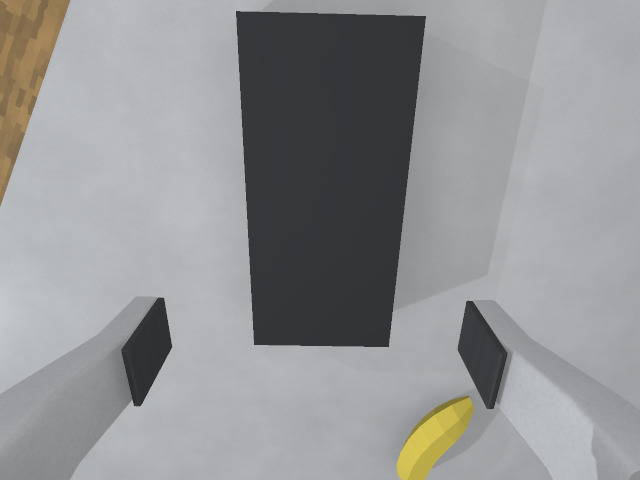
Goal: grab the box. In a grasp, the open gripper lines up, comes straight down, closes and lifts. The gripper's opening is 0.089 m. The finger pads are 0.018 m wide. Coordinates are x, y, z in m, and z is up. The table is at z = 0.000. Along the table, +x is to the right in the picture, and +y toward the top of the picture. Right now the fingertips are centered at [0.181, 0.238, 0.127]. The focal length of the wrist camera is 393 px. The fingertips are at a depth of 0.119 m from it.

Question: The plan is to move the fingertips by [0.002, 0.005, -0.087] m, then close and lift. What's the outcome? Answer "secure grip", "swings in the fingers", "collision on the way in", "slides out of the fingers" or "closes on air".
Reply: closes on air
